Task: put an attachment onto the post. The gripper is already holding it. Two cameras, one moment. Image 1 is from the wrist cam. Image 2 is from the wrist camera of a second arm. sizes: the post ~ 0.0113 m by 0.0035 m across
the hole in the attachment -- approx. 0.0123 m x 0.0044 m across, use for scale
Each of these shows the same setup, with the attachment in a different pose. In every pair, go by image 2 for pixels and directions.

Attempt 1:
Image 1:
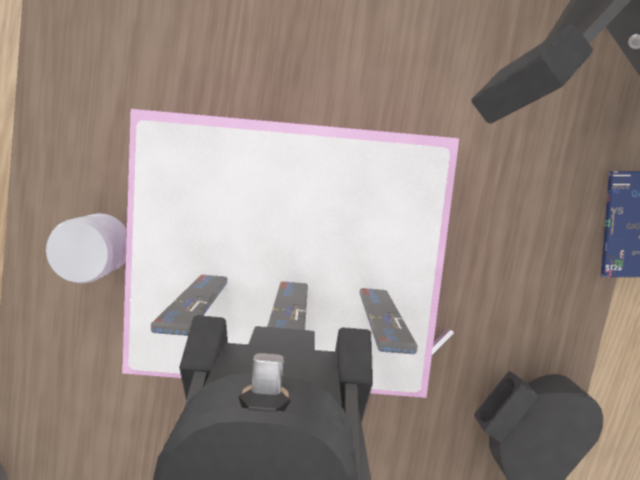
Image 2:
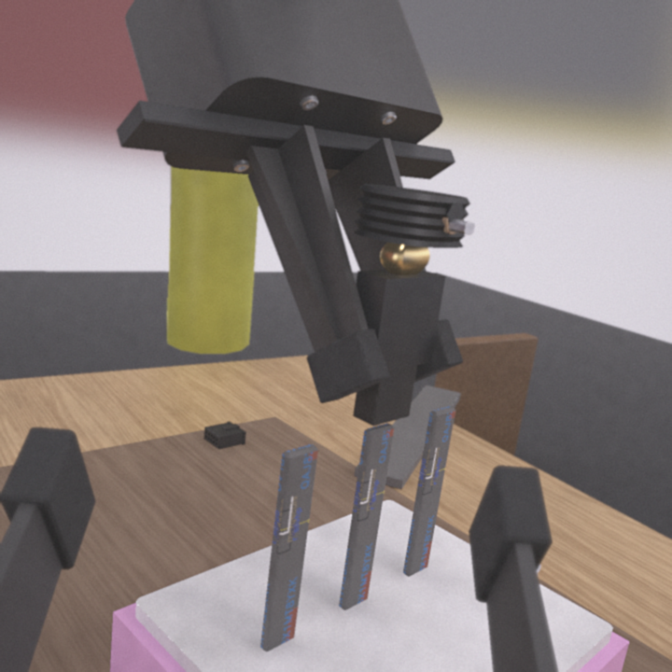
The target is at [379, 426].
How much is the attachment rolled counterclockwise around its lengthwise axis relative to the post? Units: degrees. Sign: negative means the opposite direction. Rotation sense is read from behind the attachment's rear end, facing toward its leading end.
0
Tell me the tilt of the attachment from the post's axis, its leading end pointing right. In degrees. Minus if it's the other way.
0
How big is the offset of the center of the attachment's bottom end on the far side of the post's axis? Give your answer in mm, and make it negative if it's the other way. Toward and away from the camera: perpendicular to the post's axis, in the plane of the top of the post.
0
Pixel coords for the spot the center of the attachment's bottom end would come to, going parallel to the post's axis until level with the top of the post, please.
[379, 426]

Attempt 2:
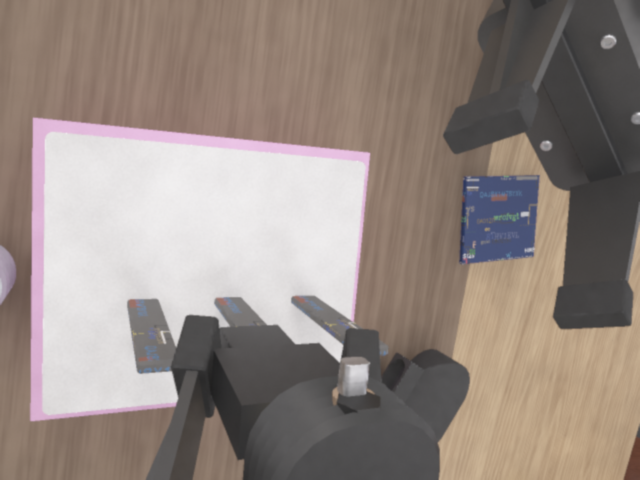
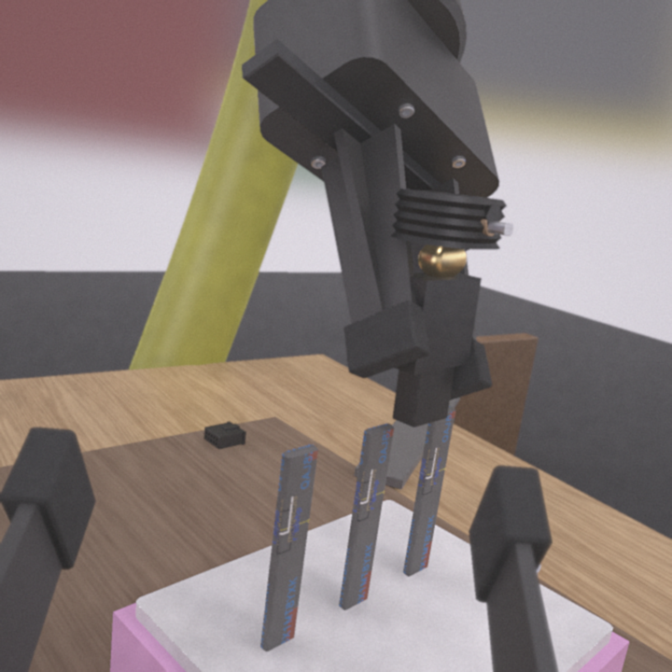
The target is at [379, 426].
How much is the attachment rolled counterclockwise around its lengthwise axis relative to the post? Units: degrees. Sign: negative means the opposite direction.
0
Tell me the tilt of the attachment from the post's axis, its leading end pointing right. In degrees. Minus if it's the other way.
1
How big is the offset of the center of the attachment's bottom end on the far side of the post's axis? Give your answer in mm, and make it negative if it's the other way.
3
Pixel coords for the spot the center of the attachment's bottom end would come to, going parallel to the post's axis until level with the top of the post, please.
[418, 429]

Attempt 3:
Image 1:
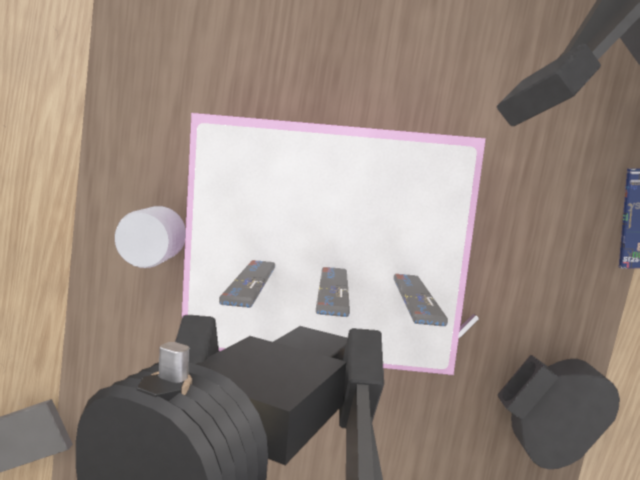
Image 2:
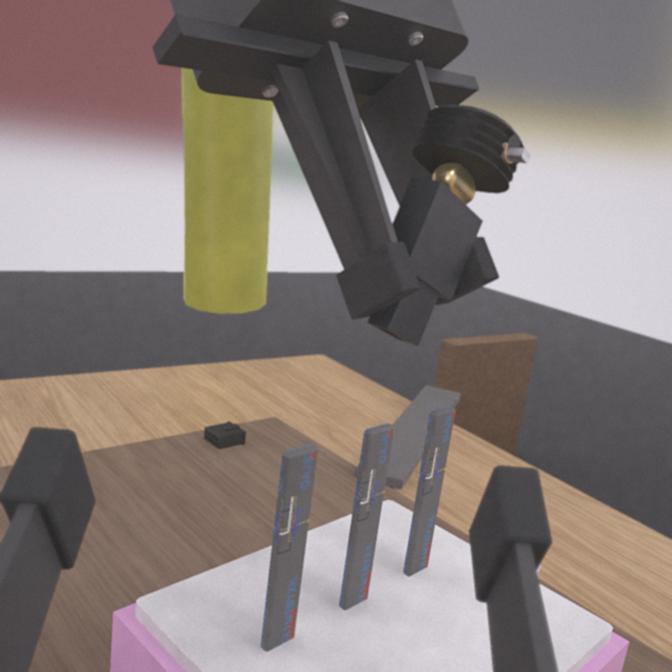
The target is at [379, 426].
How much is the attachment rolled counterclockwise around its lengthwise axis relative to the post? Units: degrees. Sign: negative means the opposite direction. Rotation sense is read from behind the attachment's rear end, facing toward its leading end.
0
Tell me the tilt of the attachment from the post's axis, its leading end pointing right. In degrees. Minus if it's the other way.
-14
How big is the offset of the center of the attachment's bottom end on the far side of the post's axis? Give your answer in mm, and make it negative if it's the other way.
2
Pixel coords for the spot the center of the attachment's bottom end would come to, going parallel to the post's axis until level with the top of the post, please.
[379, 423]

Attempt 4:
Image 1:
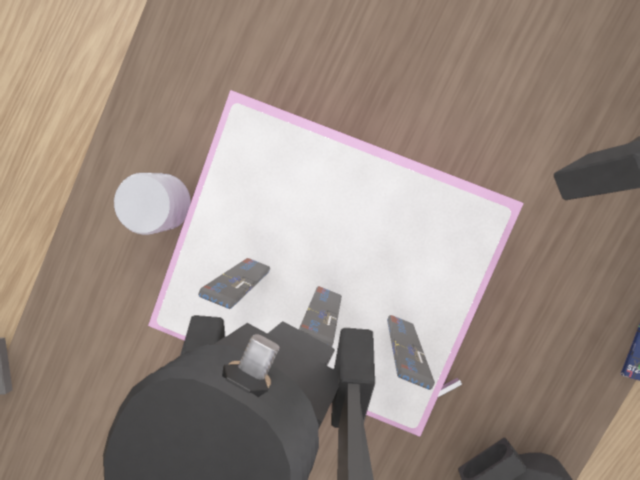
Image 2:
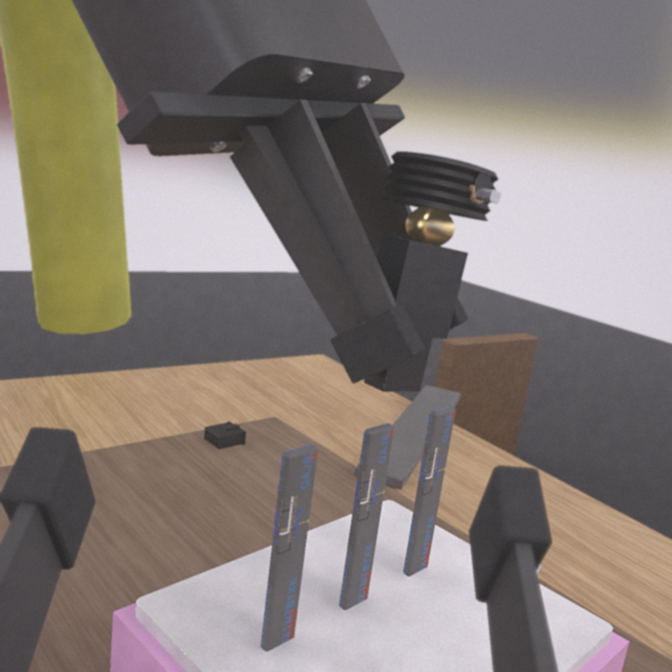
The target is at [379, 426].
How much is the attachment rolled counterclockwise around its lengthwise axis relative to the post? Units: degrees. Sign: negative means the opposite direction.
-4
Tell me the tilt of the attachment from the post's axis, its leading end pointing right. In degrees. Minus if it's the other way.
-5
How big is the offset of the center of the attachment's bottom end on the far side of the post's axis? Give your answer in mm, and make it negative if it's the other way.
2
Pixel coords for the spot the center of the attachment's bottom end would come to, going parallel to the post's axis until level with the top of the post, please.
[386, 425]
